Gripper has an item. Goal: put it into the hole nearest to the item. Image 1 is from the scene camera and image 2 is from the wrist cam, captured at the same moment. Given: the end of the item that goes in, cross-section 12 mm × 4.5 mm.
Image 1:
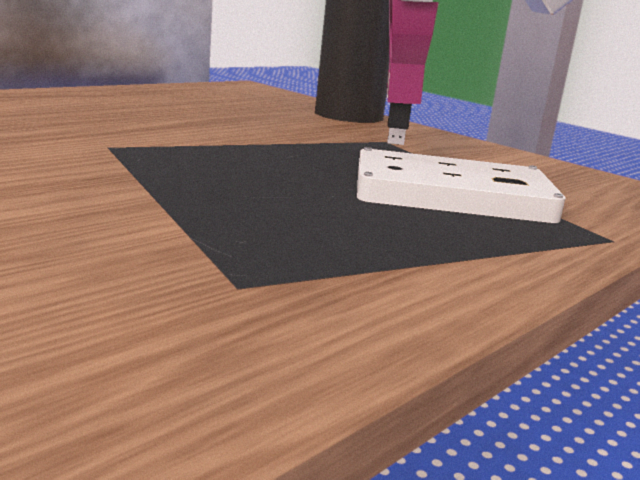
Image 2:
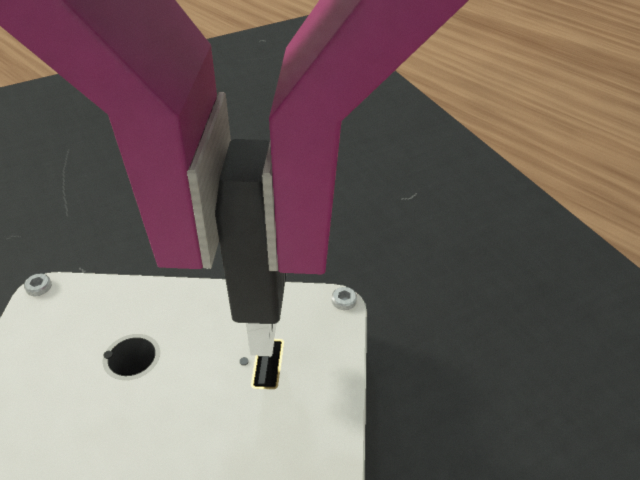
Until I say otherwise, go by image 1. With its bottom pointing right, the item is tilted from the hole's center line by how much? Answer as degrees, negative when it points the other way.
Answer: 0
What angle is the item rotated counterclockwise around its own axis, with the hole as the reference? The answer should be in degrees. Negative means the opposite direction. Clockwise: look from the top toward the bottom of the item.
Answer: 0
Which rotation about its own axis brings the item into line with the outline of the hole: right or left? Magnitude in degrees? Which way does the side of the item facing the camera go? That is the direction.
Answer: 0 deg
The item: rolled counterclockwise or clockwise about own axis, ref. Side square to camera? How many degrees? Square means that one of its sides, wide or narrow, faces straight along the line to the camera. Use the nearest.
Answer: Unclear from this view: probably between 2 deg clockwise and 27 deg counterclockwise. A closer look or another angle would help.
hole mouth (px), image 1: (393, 157)
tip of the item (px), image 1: (395, 143)
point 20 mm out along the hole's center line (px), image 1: (397, 131)
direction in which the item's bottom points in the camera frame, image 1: [-0.10, 0.93, 0.35]
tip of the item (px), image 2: (264, 332)
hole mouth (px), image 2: (267, 363)
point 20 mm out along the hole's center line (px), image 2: (261, 304)
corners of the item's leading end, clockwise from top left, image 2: (257, 310), (278, 311), (271, 357), (249, 356)
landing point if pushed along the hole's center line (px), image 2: (267, 363)
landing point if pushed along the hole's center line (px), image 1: (393, 157)
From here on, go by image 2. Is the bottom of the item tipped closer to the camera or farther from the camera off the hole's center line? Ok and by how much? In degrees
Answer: 0 deg
